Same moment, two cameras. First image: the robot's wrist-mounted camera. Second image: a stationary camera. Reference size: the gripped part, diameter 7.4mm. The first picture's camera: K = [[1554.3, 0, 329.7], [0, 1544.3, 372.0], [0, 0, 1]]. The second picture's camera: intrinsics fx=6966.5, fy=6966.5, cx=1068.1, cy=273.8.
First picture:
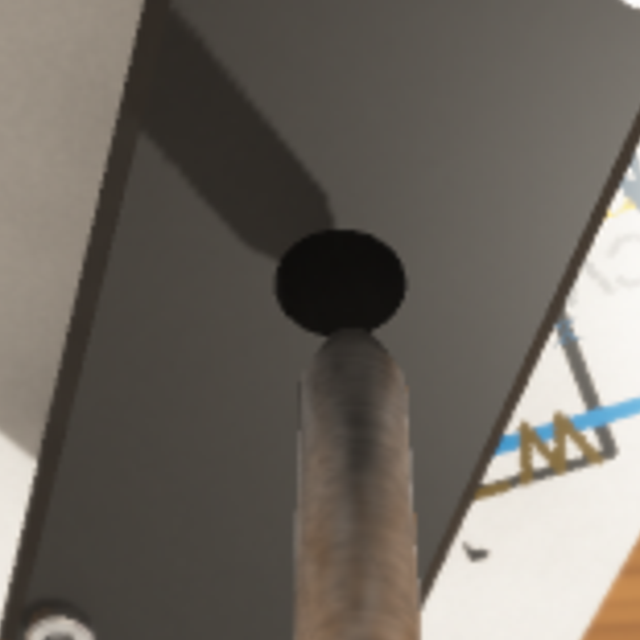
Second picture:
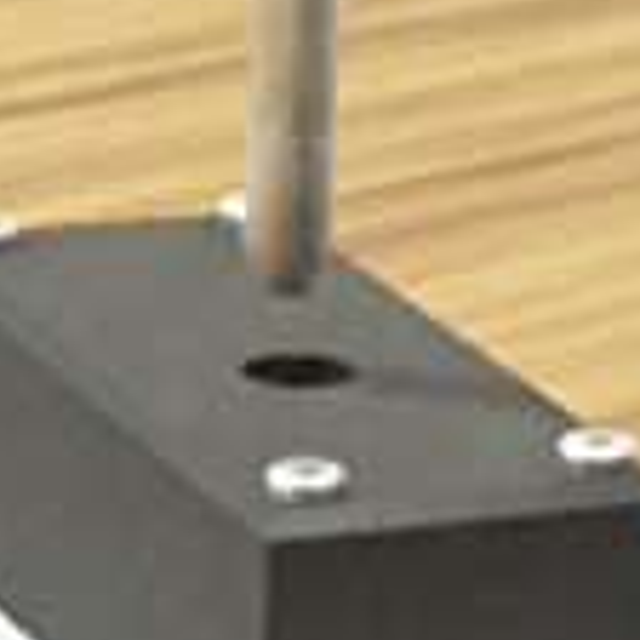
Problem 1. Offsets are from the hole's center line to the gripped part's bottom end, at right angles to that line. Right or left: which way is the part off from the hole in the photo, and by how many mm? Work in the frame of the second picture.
Left, 1.3 mm
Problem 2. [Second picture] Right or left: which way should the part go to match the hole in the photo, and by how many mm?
Right, 1.3 mm
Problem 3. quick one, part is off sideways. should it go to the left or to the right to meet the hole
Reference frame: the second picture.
to the right
